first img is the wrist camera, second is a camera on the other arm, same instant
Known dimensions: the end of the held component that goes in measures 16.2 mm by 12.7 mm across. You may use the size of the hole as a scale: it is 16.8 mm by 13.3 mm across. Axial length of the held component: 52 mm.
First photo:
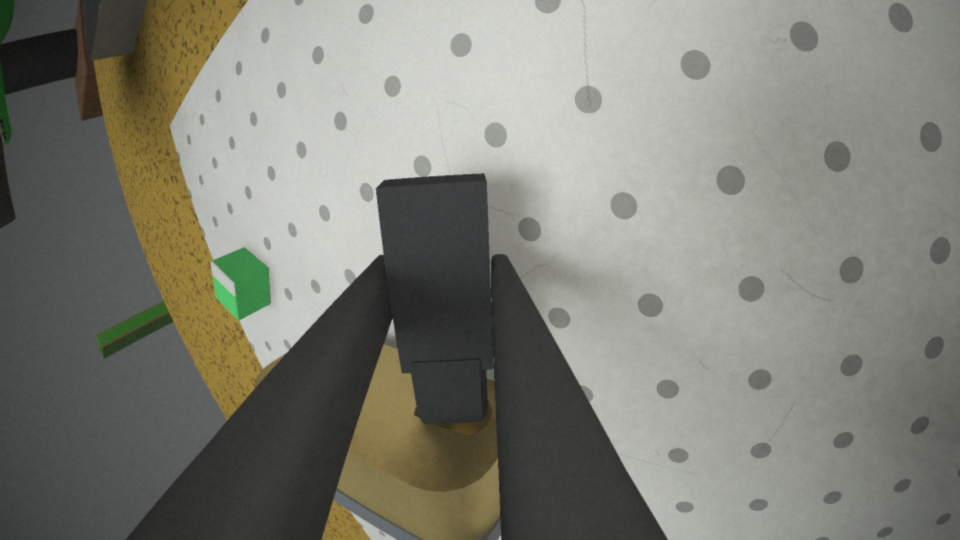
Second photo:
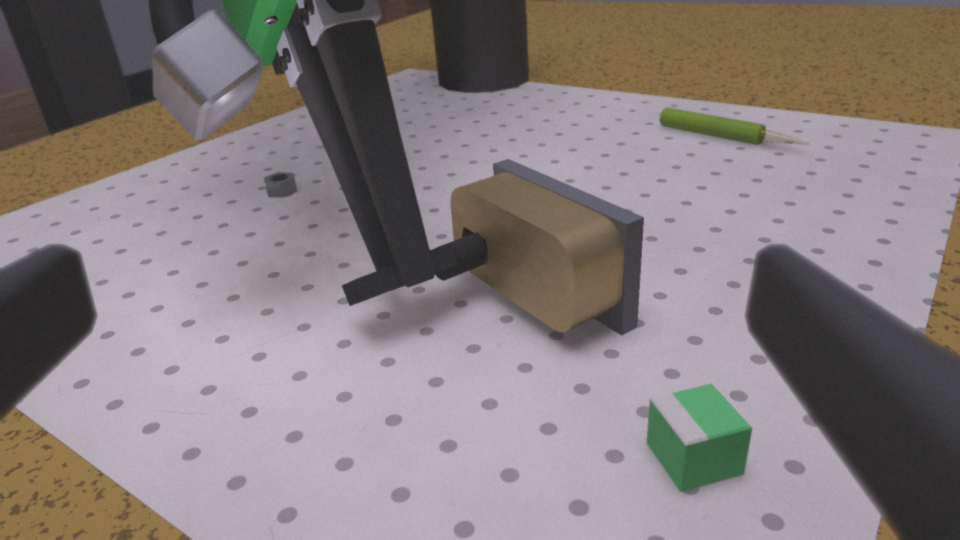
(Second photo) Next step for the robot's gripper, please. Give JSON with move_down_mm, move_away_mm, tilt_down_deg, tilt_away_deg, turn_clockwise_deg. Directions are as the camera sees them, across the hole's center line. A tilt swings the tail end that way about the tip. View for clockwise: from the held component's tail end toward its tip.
{"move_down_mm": -0.2, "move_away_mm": 0.0, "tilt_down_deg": 0, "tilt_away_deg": 0, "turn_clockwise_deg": 32}
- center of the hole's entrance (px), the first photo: [452, 411]
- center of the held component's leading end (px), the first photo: [452, 410]
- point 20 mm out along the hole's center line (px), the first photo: [445, 339]
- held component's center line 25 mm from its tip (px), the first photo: [443, 316]
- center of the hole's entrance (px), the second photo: [474, 245]
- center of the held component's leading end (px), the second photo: [474, 246]
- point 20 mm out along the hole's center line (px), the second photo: [430, 261]
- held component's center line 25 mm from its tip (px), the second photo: [419, 267]
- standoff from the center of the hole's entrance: 0 mm
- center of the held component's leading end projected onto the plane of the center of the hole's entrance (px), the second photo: [475, 245]
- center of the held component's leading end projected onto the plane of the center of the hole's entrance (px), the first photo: [452, 410]
